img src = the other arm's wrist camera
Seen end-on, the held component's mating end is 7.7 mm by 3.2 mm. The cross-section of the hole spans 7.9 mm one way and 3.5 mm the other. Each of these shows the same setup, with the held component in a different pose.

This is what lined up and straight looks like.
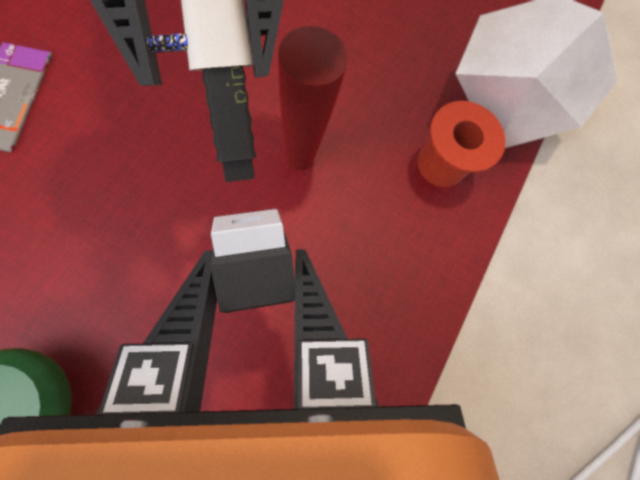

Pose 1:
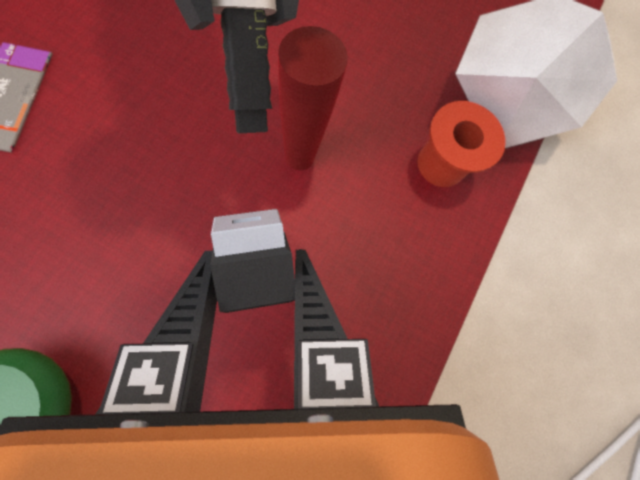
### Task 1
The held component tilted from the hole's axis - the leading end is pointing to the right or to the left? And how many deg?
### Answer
Left, 3°
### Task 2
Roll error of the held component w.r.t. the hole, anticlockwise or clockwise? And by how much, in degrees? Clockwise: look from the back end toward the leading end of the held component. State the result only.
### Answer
Anticlockwise, 10°
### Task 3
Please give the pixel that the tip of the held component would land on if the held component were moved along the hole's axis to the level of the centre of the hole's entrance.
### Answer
x=263, y=217
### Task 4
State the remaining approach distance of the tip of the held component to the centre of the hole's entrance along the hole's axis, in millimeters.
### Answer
23.0 mm

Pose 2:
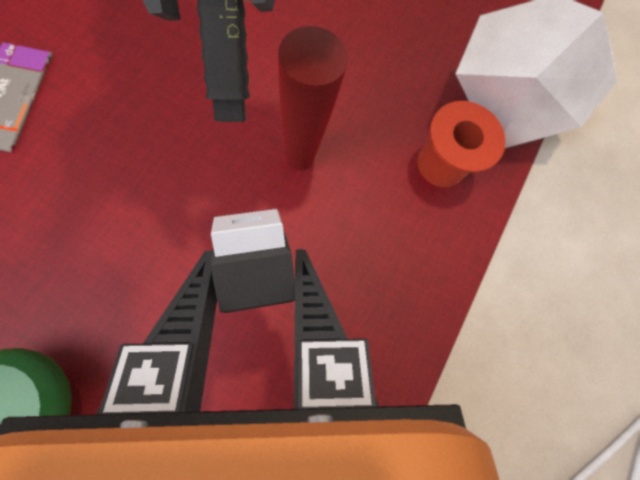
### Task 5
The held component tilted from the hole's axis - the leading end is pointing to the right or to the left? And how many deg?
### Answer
Left, 4°
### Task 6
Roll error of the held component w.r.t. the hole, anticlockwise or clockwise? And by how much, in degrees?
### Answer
Clockwise, 13°
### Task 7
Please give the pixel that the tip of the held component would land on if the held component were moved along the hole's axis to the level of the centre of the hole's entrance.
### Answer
x=245, y=216
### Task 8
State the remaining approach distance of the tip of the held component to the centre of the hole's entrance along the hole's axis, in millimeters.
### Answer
26.1 mm

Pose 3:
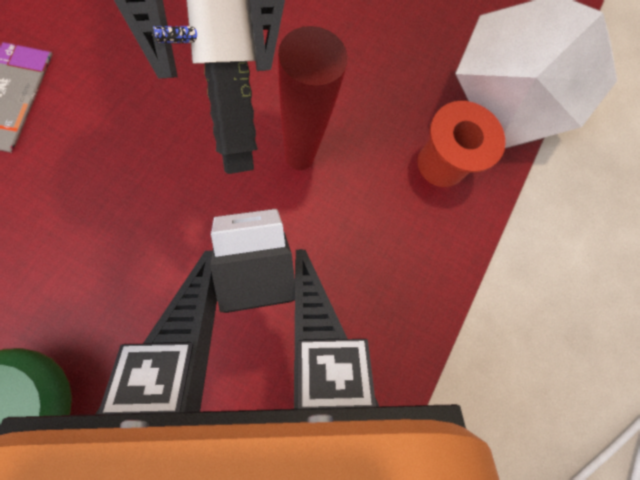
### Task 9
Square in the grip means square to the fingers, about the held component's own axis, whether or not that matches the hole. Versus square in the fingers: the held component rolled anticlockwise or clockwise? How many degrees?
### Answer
Anticlockwise, 18°
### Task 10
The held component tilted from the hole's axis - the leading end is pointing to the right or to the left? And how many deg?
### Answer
Left, 2°
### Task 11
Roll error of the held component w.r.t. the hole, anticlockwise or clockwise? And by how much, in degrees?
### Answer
Anticlockwise, 18°
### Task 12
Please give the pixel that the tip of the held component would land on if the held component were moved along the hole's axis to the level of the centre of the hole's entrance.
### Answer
x=246, y=215
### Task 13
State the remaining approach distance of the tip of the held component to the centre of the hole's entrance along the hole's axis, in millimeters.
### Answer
12.8 mm

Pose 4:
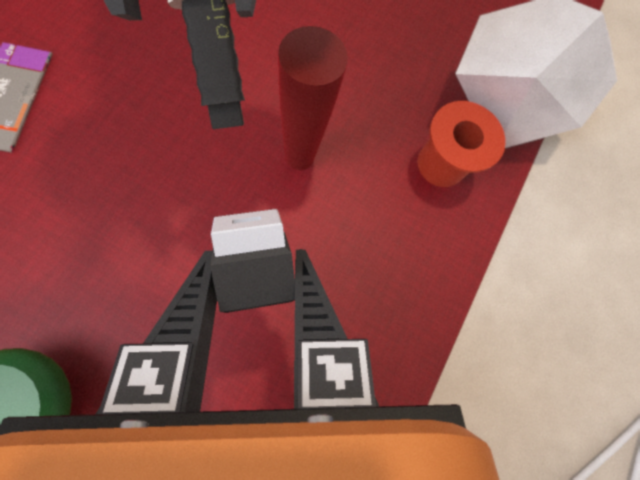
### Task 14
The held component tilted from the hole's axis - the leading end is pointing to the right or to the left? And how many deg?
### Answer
Right, 2°
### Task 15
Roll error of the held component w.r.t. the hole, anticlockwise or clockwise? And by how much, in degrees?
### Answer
Clockwise, 5°
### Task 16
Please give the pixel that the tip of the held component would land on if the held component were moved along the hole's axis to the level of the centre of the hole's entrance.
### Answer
x=243, y=222
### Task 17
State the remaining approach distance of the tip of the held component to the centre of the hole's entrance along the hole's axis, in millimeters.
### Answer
25.0 mm

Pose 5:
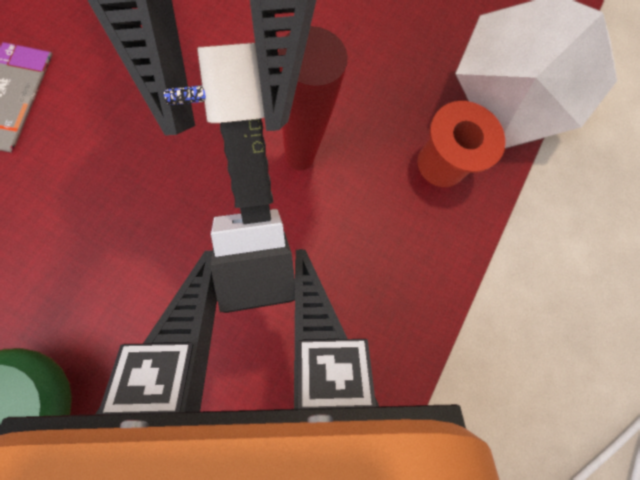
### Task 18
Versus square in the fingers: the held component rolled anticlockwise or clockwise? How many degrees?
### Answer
Anticlockwise, 15°
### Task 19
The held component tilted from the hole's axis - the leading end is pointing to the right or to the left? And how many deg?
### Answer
Right, 1°
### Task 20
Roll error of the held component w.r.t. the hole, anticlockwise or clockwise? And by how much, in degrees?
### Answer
Clockwise, 3°
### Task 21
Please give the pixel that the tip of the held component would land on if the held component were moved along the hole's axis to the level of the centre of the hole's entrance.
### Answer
x=257, y=221
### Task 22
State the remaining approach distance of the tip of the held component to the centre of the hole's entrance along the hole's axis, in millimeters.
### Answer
0.3 mm

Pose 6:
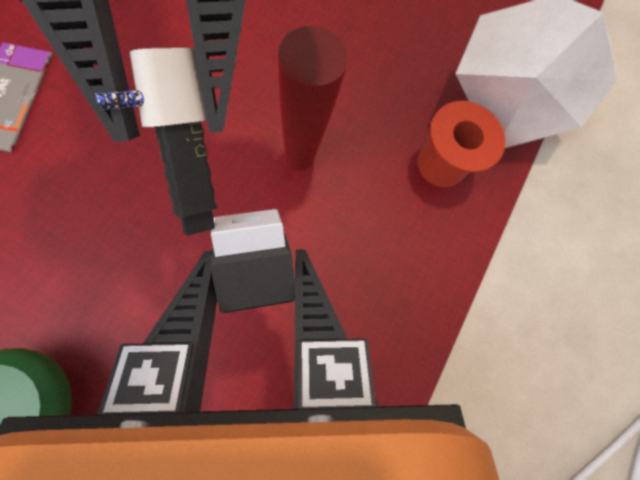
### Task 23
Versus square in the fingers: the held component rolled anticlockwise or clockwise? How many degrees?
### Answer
Anticlockwise, 22°
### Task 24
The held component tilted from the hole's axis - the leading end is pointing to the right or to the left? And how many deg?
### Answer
0°
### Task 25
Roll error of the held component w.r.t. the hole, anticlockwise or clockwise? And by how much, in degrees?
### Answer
Anticlockwise, 22°
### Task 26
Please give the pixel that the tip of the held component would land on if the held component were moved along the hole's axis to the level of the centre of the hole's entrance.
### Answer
x=199, y=231
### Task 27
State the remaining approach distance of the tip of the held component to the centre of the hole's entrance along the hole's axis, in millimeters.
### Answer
0.2 mm

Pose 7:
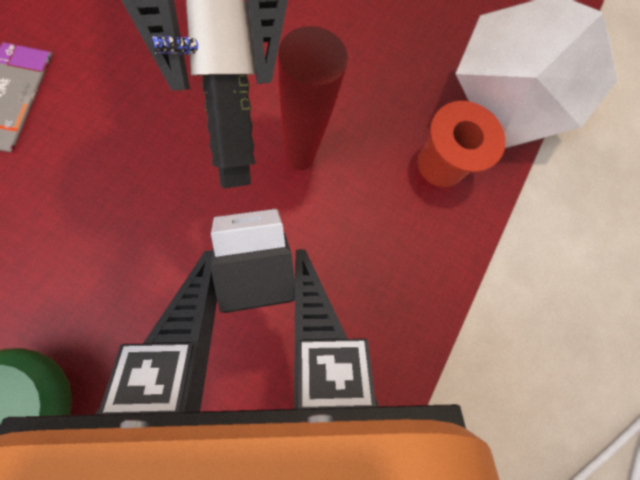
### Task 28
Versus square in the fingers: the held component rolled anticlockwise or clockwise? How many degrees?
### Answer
Anticlockwise, 23°
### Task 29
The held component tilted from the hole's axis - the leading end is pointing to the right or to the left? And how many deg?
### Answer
Left, 3°
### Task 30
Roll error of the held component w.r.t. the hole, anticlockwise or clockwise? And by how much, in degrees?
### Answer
Anticlockwise, 23°
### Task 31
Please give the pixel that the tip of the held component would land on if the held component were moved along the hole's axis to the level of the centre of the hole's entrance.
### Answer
x=241, y=220
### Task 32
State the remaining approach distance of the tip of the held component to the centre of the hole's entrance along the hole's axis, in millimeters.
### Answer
9.8 mm
